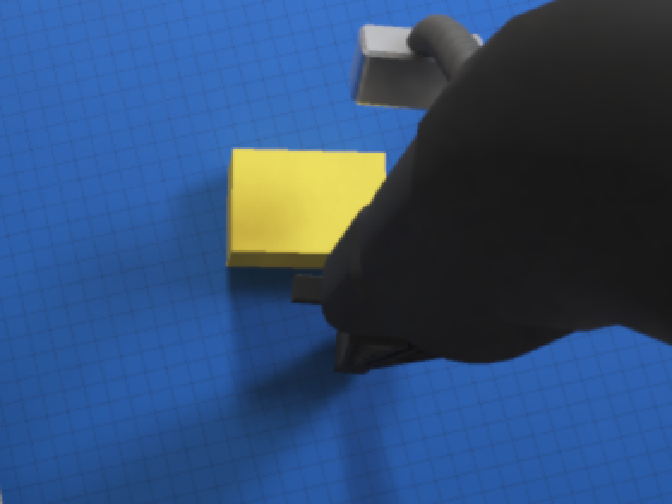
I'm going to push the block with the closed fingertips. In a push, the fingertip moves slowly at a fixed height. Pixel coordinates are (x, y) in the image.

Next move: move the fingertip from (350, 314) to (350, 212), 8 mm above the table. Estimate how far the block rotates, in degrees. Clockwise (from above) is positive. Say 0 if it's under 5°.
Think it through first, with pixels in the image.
In the image, it goes mostly up.
The center of mass is at (304, 210). Projected to the push's height, it's at (302, 214).
The push's line passes right of the center of mass.
Pushing up, right of the center of mass, turns it counterclockwise.
Answer: -39
